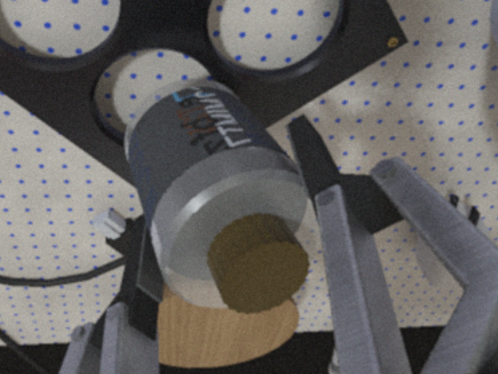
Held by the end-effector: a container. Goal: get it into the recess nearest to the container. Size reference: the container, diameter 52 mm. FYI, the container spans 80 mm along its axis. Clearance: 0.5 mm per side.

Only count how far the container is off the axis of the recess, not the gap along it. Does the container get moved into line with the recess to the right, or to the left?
left
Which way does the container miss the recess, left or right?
right
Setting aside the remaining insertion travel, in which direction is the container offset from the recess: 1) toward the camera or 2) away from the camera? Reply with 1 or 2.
2
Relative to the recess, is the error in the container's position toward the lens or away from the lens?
Away from the lens
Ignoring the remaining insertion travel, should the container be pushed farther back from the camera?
No.
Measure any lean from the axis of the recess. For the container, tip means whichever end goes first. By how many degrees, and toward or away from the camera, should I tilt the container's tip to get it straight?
11 degrees, toward the camera.
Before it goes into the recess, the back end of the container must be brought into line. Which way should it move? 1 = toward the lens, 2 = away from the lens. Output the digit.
2
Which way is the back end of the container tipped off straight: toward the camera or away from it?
The back end is tipped toward the camera.
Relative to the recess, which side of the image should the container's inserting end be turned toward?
Right
